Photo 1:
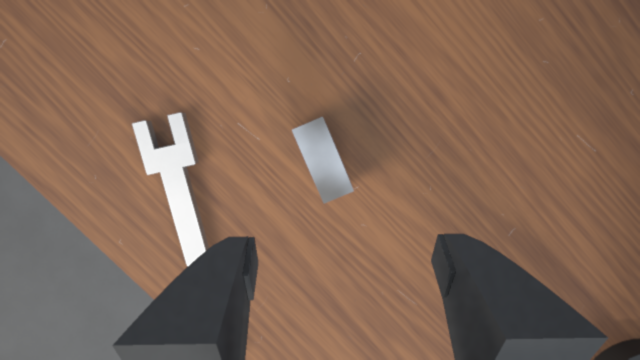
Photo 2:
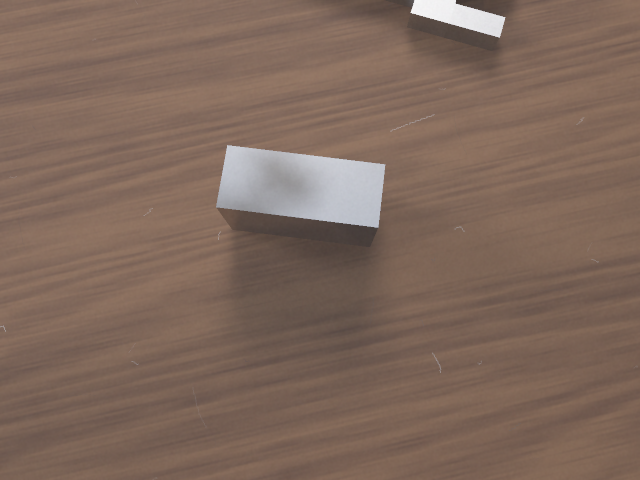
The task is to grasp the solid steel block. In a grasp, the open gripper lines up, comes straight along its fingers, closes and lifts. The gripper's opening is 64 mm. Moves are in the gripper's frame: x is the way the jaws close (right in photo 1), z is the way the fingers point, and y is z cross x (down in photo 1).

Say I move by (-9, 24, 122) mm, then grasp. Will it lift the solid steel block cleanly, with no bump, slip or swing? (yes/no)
yes
